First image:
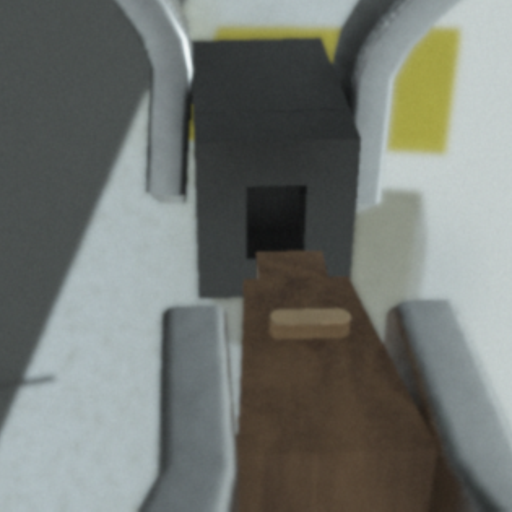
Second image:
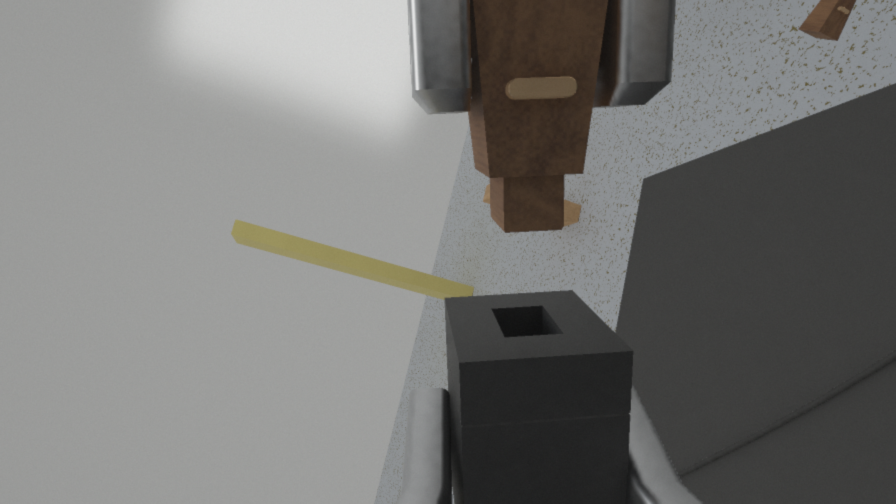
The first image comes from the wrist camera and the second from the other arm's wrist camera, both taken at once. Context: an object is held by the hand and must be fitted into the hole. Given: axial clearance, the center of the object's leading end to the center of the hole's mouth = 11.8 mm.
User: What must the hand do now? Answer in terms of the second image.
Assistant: It's lined up and straight, so push it straight in.

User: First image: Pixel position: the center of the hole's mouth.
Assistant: [275, 222]

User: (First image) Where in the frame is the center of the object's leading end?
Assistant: [287, 288]

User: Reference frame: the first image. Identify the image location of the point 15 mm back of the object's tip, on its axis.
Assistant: [306, 398]

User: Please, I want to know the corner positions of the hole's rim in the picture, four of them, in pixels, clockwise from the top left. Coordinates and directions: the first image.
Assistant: [246, 186], [307, 185], [304, 257], [245, 259]

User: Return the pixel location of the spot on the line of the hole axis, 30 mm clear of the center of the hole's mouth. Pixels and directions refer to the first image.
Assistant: [311, 426]

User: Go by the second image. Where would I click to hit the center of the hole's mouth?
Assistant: [525, 320]

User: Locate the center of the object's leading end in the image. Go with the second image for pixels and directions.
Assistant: [524, 223]

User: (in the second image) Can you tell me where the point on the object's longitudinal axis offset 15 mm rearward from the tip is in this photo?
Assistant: [523, 88]

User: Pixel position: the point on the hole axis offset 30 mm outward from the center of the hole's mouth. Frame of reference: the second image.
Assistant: [523, 57]

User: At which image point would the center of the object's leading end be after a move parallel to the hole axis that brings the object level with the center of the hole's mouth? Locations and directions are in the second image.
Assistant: [525, 320]

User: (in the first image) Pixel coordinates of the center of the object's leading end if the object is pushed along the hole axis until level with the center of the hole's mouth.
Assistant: [275, 222]
